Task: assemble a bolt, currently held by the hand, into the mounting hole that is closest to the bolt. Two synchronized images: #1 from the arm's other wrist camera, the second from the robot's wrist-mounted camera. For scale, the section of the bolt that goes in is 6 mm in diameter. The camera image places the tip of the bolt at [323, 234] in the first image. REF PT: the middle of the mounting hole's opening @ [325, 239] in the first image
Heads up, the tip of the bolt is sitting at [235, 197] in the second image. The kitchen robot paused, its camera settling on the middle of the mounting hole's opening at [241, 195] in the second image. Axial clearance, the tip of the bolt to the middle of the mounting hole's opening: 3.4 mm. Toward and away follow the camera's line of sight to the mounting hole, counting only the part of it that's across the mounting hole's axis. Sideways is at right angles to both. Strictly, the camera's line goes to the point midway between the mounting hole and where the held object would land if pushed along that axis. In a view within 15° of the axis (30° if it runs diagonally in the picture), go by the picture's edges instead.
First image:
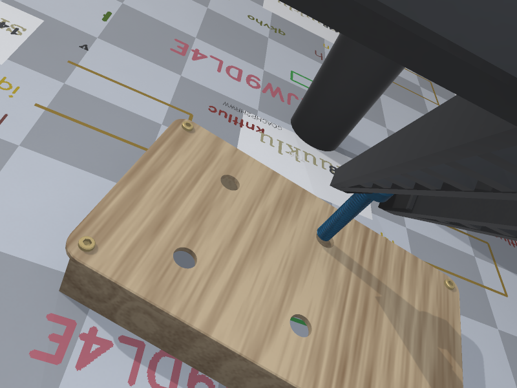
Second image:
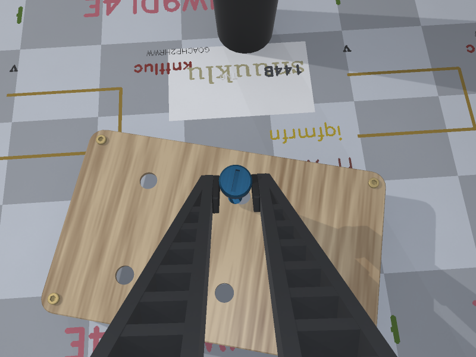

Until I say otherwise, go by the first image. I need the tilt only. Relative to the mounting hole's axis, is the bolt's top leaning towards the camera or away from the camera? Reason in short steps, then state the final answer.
If it were straight, the bolt would be seen about 51° from end-on
It's seen about 45° from end-on
Its top leans 51 - 45 = 6° towards the camera, so its tip points away from the camera
Answer: towards
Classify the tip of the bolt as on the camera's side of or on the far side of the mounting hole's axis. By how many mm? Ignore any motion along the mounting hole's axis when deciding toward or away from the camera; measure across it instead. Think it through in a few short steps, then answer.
The first image: tip at [323, 234], mounting hole at [325, 239]
The second image: tip at [235, 197], mounting hole at [241, 195]
Let g be the gap along the axis, d the offset away from the first image's camera, and s the offset to the right in the first image
s ≈ -1.6 mm
In the first image it looks 1.0 mm out along the axis: 0.78 g + 0.63 d = 1.0
In the second image it looks -0.6 mm out along the axis: 0.3 g + 0.86 d - 0.4 s = -0.6
Solving: g = 3.4 mm, d = -2.6 mm
Answer: 2.6 mm to the camera's side
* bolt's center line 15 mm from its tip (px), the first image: [346, 212]
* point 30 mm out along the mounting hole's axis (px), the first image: [372, 186]
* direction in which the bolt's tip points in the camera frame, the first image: [-0.41, 0.54, 0.73]
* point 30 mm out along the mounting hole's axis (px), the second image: [241, 171]
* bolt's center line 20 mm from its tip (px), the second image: [235, 188]
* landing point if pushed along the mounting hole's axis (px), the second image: [235, 199]
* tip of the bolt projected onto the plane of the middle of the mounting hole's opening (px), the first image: [318, 239]
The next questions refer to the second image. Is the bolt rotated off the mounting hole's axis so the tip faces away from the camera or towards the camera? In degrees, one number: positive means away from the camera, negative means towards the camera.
8
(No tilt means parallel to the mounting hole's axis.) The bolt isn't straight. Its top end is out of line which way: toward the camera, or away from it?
toward
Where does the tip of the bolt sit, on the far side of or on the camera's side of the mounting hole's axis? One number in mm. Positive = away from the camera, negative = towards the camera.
-1.7
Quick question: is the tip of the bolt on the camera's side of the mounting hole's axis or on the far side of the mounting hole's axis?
camera's side
